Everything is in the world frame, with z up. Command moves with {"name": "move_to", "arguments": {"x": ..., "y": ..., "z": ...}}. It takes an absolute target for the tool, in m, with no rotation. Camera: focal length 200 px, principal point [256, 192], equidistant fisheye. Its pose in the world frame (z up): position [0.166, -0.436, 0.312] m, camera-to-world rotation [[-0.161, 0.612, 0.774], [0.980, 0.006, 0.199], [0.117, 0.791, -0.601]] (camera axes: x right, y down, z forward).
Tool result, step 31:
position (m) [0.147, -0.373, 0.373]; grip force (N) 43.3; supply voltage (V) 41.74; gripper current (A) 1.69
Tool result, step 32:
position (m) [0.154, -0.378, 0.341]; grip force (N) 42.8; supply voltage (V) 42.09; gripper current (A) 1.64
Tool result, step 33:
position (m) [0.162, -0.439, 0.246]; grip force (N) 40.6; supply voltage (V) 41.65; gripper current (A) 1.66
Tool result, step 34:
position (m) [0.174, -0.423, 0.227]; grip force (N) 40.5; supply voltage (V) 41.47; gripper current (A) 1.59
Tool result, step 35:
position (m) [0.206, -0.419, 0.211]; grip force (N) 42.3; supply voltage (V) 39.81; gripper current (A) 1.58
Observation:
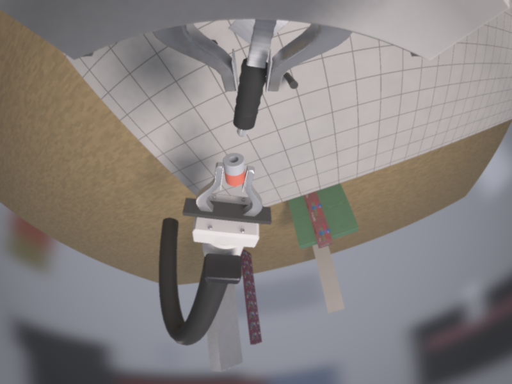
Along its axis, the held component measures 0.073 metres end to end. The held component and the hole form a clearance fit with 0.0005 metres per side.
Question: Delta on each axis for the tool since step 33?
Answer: [0.044, 0.020, -0.035]

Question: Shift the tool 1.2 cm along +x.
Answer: {"name": "move_to", "arguments": {"x": 0.218, "y": -0.419, "z": 0.211}}

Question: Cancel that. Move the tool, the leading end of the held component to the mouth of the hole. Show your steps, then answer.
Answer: Now at [0.206, -0.419, 0.211]
Move by [0.037, -0.001, -0.016]
x: 0.206 + 0.037 = 0.243
y: -0.419 - 0.001 = -0.420
z: 0.211 - 0.016 = 0.195
Answer: {"name": "move_to", "arguments": {"x": 0.243, "y": -0.420, "z": 0.195}}
